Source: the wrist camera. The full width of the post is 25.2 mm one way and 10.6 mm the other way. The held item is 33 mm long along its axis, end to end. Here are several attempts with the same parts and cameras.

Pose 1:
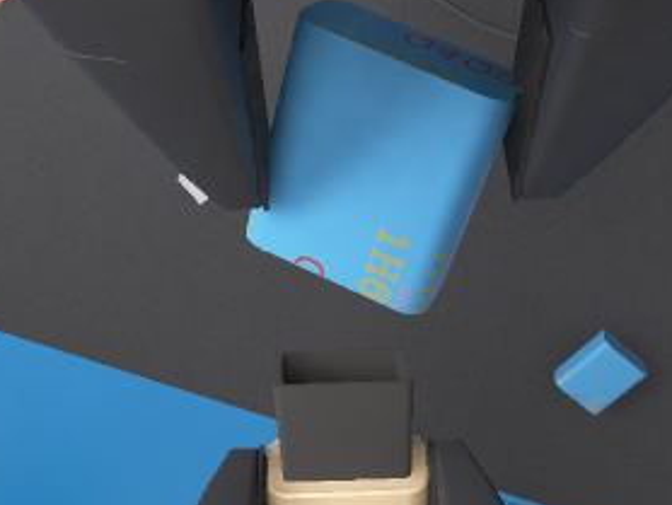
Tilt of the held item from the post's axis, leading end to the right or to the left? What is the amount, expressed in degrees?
18° left

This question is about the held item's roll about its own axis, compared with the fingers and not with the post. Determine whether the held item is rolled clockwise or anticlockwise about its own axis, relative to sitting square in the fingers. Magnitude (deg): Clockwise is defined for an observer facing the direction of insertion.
22° clockwise

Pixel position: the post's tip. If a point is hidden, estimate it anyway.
(342, 366)

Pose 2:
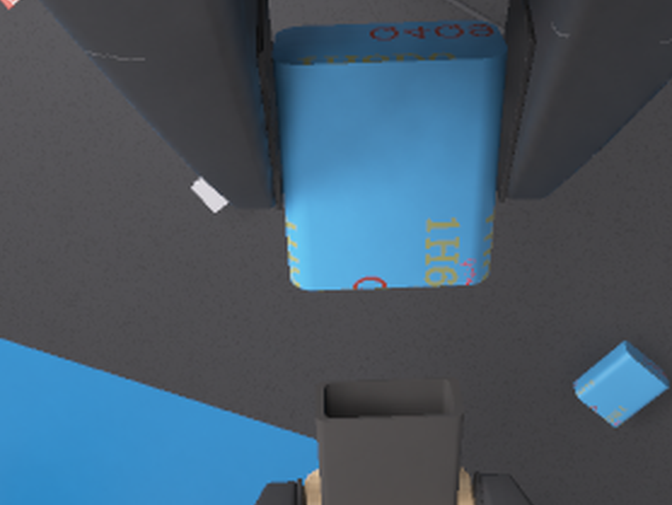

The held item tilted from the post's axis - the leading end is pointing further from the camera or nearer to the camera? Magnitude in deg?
0°

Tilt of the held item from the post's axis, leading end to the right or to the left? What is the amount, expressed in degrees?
0°

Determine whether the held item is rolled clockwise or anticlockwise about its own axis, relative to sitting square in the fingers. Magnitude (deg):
0°

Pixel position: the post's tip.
(388, 398)

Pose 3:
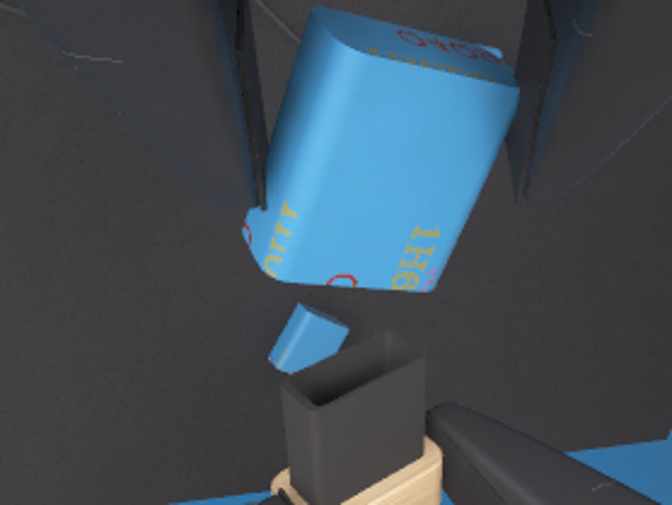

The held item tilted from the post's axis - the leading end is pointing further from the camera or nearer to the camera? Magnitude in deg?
2° nearer

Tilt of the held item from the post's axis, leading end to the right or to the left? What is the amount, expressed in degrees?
21° left

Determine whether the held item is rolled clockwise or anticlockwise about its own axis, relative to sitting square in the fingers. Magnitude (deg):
21° anticlockwise

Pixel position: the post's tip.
(355, 367)
